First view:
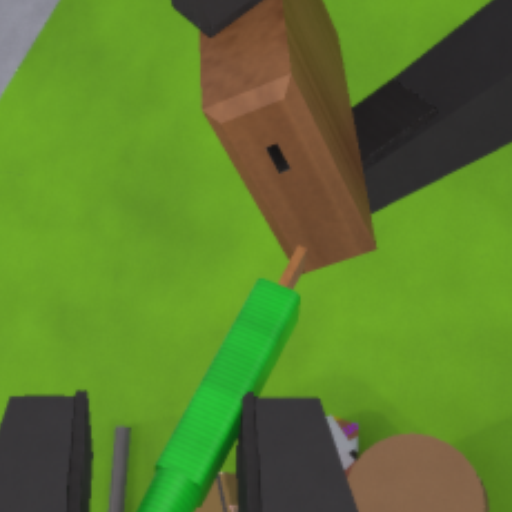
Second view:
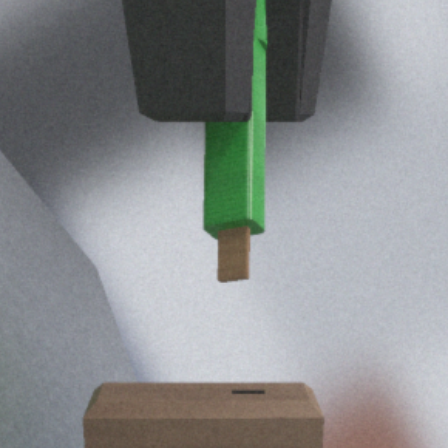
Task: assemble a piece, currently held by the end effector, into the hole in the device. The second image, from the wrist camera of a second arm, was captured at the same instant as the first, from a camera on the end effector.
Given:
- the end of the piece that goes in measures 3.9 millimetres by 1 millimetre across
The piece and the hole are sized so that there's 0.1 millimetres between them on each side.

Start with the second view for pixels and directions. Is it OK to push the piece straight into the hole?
Not yet. Swing the piece's rear end 30° towards the camera, pivoting on its tip. Turn it 27° counterclockwise, as seen from its rear end. Shift the piece 2 mm right and 1 mm away from the camera. Then guide it straight in.
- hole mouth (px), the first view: (278, 158)
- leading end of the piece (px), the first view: (301, 256)
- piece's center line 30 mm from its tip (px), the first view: (178, 486)
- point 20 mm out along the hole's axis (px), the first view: (290, 280)
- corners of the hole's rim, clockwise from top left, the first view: (266, 148), (276, 144), (289, 169), (279, 172)
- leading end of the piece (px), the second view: (233, 279)
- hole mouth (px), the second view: (248, 391)
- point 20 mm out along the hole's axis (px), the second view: (251, 235)
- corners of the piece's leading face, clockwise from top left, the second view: (217, 280), (246, 276), (249, 279), (220, 283)
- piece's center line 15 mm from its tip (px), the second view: (234, 164)
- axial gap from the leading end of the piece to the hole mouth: 15 mm
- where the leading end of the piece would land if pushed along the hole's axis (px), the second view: (231, 393)
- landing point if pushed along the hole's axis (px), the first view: (291, 169)
